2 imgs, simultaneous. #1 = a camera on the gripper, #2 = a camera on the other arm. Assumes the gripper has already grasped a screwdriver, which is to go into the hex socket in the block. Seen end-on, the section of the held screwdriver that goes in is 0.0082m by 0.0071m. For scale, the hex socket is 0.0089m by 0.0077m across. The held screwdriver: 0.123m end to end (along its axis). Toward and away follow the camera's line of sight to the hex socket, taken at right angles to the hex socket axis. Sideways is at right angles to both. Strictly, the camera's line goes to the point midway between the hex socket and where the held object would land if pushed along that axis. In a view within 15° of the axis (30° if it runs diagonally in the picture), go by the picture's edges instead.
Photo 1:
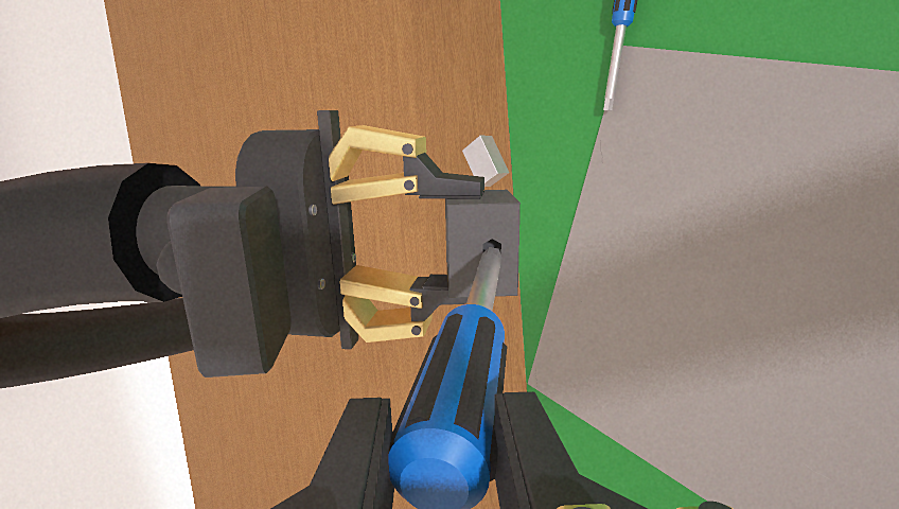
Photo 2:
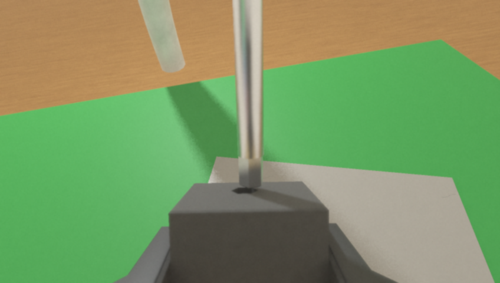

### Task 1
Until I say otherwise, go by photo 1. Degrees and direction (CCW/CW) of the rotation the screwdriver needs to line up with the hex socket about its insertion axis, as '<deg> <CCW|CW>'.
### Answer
19 CW
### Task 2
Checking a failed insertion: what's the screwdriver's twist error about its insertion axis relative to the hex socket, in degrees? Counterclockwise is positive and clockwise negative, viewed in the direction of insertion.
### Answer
19°
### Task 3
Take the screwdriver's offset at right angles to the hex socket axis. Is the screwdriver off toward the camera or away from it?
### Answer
away
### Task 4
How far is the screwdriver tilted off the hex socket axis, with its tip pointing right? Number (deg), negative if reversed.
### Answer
10
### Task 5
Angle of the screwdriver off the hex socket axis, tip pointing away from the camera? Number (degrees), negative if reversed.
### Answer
5
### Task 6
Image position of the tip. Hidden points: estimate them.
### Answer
(492, 255)
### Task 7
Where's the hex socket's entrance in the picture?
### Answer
(492, 248)
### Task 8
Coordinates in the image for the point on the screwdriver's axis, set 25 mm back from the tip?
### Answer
(487, 275)
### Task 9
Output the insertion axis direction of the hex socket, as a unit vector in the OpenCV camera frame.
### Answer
[-0.03, -0.30, 0.95]
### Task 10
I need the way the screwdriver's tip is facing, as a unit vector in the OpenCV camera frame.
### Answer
[0.16, -0.29, 0.94]
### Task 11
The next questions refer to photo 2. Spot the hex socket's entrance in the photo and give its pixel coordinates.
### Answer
(244, 190)
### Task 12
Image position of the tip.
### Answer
(251, 183)
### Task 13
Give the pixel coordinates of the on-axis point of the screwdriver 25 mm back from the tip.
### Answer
(249, 106)
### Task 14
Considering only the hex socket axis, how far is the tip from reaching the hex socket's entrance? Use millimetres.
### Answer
2.2 mm
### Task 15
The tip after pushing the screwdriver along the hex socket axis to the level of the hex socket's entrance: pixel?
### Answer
(251, 190)
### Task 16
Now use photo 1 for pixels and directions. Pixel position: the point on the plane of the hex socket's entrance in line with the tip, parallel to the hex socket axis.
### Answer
(491, 253)
